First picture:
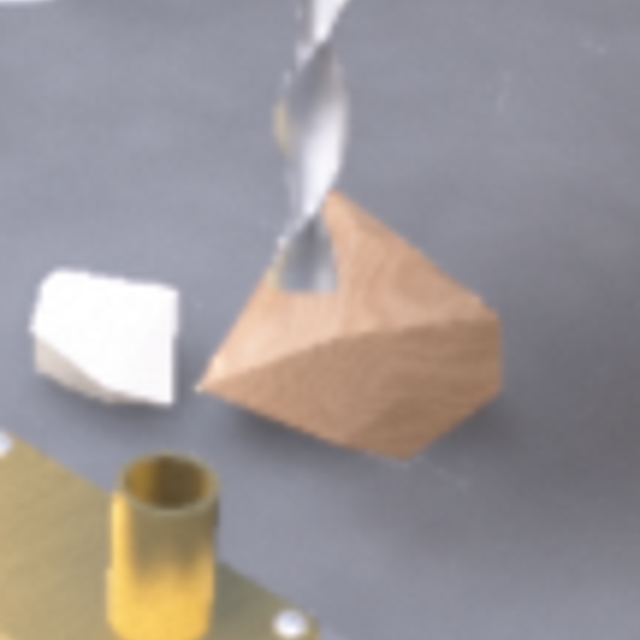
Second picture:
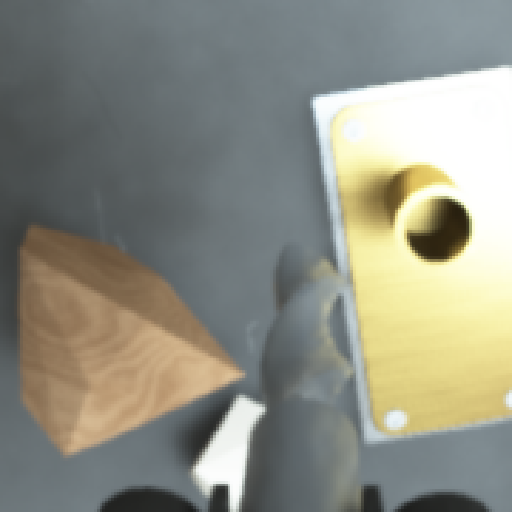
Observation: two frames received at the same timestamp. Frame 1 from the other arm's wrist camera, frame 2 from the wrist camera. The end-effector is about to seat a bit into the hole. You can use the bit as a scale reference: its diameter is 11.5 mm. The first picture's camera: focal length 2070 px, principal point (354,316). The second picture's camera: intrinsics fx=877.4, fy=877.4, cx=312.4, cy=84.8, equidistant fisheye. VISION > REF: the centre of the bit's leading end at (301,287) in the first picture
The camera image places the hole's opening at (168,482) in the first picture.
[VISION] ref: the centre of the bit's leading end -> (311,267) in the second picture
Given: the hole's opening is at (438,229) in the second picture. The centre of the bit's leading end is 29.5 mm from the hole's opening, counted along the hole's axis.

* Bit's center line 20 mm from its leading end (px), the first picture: (307,174)
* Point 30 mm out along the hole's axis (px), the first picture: (177,328)
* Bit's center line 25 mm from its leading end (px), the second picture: (308,333)
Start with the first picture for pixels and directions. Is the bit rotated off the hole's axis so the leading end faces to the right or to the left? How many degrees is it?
2° right
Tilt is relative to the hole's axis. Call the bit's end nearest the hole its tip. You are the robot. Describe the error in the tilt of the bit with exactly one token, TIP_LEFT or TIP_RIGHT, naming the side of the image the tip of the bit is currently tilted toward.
TIP_RIGHT
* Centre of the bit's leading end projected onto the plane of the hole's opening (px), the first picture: (287,434)
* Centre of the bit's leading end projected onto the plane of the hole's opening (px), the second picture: (311,224)
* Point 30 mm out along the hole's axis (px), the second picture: (464,273)
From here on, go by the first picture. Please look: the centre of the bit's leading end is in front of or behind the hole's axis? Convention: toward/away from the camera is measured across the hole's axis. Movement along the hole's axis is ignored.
Behind
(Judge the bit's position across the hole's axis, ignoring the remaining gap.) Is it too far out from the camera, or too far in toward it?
Too far out from the camera, 16.0 mm.
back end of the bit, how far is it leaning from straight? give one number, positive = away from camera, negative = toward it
+4°
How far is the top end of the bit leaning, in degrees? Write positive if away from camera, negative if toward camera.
+4°
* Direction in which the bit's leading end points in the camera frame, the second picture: [0.02, -0.16, 0.99]
